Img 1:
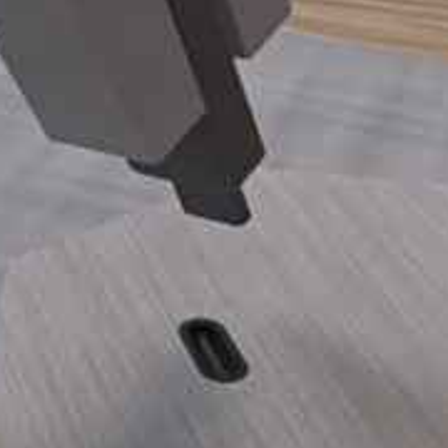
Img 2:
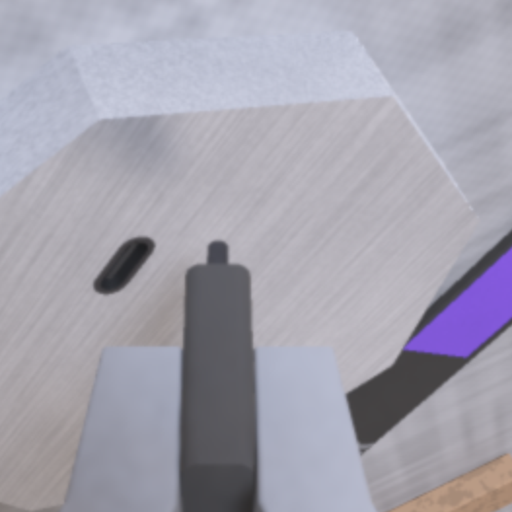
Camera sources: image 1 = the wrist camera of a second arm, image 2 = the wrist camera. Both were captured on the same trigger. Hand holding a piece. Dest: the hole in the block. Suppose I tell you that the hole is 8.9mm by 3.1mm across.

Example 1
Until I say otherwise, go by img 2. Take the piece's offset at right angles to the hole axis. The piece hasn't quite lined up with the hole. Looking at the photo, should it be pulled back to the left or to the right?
It should be pulled back to the left.

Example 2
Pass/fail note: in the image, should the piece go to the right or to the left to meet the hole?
To the left

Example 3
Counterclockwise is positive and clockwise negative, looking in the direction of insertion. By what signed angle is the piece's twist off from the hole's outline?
+34°

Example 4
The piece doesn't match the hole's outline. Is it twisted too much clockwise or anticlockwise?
anticlockwise

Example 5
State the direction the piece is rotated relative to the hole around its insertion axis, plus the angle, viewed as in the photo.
counterclockwise, 34°

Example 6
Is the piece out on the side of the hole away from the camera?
No

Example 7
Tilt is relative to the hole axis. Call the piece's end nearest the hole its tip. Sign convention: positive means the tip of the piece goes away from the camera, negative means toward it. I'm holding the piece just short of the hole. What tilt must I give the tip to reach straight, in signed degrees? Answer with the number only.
-16

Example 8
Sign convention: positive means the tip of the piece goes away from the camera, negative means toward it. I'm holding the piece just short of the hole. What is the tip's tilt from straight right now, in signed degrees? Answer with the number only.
16

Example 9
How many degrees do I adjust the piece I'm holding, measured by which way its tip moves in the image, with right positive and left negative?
-17°

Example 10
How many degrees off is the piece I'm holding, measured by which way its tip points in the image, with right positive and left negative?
17°

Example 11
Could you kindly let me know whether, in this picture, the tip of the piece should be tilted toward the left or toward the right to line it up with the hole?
The tip should be tilted toward the left.
